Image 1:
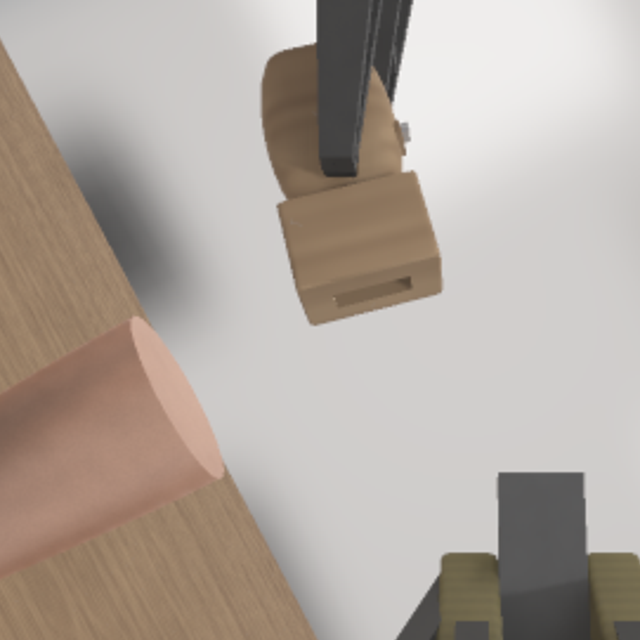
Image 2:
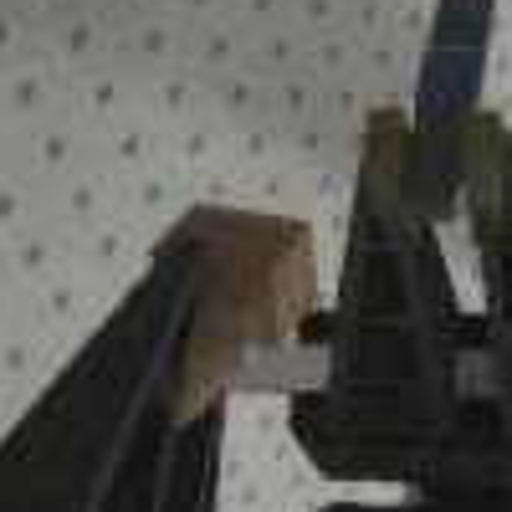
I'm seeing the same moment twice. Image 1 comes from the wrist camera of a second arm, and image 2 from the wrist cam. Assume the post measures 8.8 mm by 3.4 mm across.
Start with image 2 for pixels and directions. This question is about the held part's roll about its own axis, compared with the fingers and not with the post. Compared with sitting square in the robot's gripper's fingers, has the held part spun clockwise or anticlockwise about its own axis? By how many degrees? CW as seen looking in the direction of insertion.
anticlockwise, 0.4°

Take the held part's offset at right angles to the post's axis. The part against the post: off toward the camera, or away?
toward the camera

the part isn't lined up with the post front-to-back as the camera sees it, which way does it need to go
back, away from the camera

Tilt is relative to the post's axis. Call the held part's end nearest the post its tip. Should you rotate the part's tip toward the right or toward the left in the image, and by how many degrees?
Toward the left, 15.2°

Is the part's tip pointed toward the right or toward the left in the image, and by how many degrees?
Toward the right, 15.2°

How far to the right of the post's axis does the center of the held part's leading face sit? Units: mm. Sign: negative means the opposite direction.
-21.0

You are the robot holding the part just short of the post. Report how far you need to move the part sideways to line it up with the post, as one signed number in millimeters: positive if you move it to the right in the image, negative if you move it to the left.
+21.0 mm
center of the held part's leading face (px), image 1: (373,292)
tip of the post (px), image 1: (540,475)
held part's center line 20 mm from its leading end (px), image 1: (337,155)
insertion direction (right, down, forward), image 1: [0.00, 0.93, -0.37]
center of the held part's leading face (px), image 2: (257,249)
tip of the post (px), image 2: (424,212)
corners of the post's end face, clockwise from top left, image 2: (394,202), (453,203), (454,222), (395,221)
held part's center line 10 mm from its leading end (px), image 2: (221,290)
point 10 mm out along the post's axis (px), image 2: (417,250)
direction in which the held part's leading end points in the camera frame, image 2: [0.30, -0.52, 0.80]
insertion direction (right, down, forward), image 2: [0.03, -0.56, 0.83]
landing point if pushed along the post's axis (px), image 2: (291,155)
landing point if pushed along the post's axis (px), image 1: (365,492)
